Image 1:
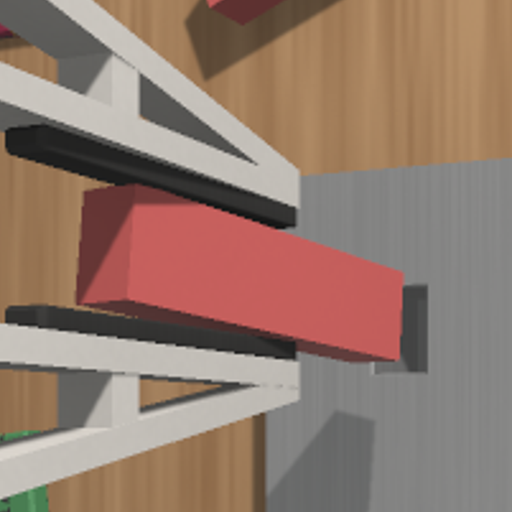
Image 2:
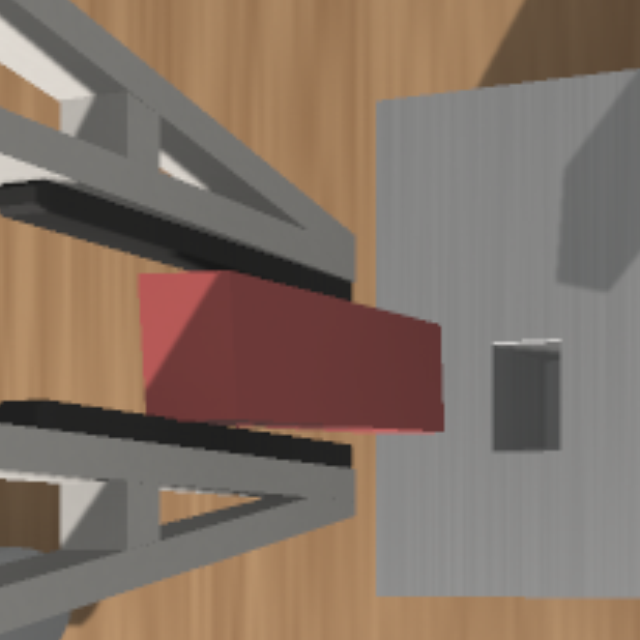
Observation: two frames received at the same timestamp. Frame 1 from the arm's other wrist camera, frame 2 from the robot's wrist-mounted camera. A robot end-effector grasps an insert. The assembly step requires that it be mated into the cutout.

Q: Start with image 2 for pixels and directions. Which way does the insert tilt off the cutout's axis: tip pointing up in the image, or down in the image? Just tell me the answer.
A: up
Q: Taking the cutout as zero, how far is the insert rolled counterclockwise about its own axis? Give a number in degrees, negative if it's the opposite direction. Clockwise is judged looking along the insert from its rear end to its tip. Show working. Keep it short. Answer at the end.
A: Across its tip, its midline runs from [405, 325] to [410, 433]
Matched to the cutout, that would run from [405, 325] to [410, 433]
So it's rolled about 0°
Answer: 0
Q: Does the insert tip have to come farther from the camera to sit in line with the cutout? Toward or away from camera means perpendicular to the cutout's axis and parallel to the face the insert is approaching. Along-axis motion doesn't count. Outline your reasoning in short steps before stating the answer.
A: Image 2: tip at [408, 379], cutout at [525, 396]
Image 1: tip at [378, 318], cutout at [398, 330]
Let g be the gap along the axis, d the offset away from image 2's camera, and s the offset downward in image 2
s ≈ 1.3 mm
In image 2 it looks 11.9 mm out along the axis: 0.51 g + 0.86 d - 0.01 s = 11.9
In image 1 it looks 2.7 mm out along the axis: 0.54 g - 0.84 d - 0.05 s = 2.7
Solving: g = 13.9 mm, d = 5.6 mm
Answer: no
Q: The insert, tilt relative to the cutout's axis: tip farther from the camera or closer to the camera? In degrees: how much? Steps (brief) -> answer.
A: If it were straight, the insert would be seen about 36° from end-on
It's seen about 26° from end-on
Its rear end leans 36 - 26 = 10° closer to the camera, so its tip points farther from the camera
Answer: 10° farther
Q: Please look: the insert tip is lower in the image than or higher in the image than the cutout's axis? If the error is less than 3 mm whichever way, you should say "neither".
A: neither
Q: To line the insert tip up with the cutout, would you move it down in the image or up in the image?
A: up
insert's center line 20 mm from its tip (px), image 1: [249, 283]
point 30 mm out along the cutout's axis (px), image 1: [251, 301]
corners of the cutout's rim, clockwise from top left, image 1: [372, 288], [425, 285], [425, 372], [372, 373]
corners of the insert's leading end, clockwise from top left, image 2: [371, 326], [440, 324], [444, 432], [376, 433]
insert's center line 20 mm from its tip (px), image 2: [305, 364]
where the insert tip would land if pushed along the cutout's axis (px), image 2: [481, 396]
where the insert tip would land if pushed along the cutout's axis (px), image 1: [435, 329]
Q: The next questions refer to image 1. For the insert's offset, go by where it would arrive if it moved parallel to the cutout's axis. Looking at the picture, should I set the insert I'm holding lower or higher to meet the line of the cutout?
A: lower
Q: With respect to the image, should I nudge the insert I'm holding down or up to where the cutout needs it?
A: down
